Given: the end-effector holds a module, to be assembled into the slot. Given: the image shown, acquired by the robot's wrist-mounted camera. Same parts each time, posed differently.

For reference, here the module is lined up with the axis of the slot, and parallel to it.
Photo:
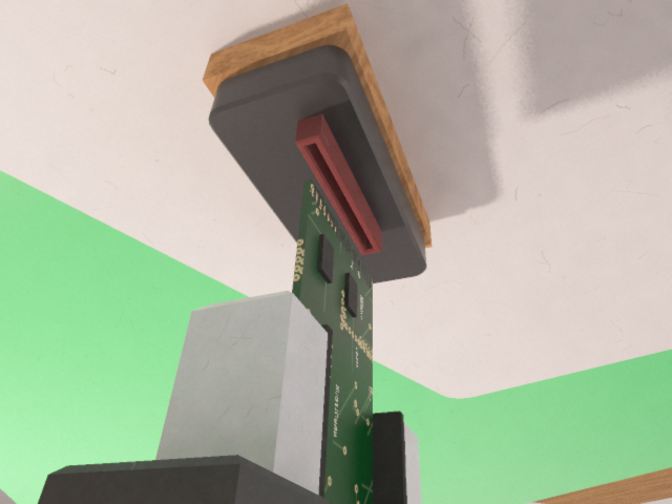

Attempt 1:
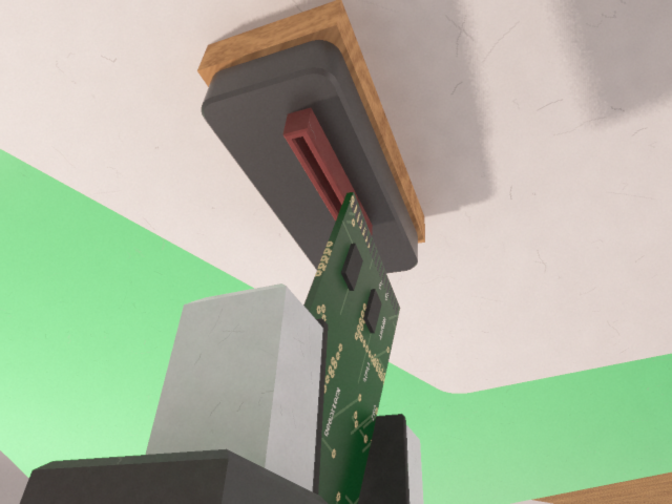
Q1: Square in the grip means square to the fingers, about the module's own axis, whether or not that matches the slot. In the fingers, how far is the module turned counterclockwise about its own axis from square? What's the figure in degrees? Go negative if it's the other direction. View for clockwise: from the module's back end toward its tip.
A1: +1
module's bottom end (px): (376, 255)

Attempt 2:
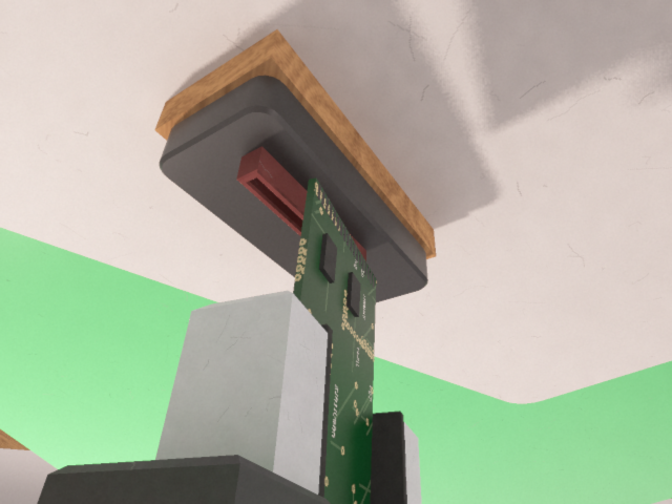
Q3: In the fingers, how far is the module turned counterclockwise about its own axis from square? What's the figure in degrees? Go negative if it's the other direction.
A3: 0
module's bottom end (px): (346, 234)

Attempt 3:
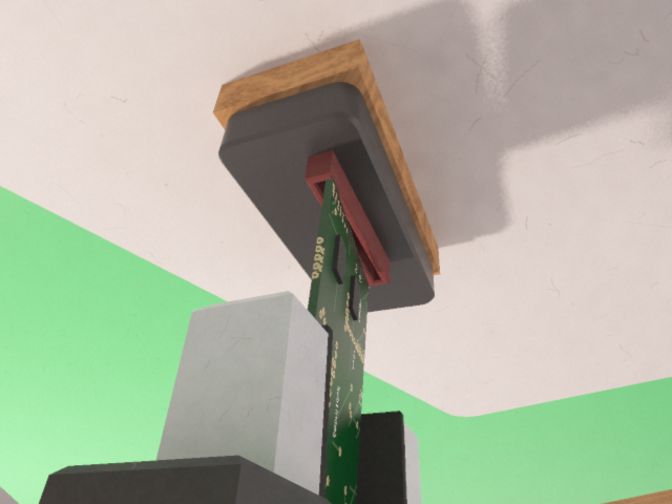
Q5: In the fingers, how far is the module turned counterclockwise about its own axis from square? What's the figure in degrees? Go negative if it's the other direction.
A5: -8
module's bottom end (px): (350, 238)

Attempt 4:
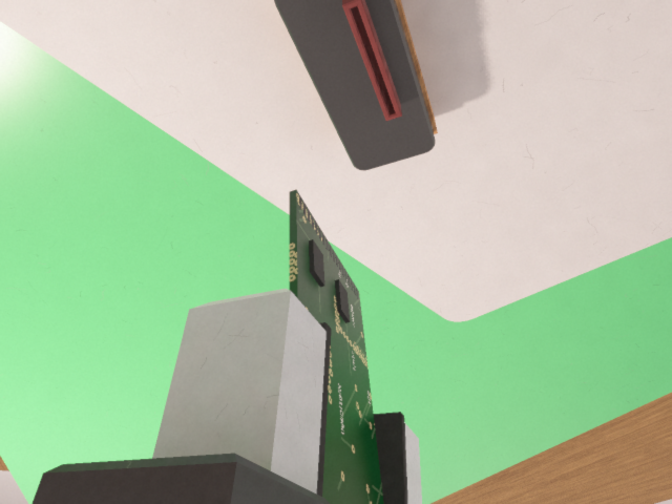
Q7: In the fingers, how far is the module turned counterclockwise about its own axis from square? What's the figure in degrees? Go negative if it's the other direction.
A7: 0
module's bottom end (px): (328, 246)
